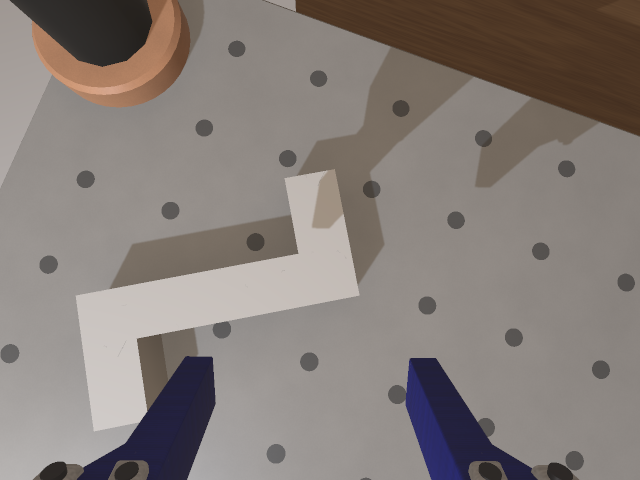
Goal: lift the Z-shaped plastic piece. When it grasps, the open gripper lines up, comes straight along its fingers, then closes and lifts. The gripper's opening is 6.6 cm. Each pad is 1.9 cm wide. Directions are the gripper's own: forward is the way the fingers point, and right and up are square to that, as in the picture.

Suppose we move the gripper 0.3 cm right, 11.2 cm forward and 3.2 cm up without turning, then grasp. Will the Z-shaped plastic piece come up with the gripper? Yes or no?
Yes
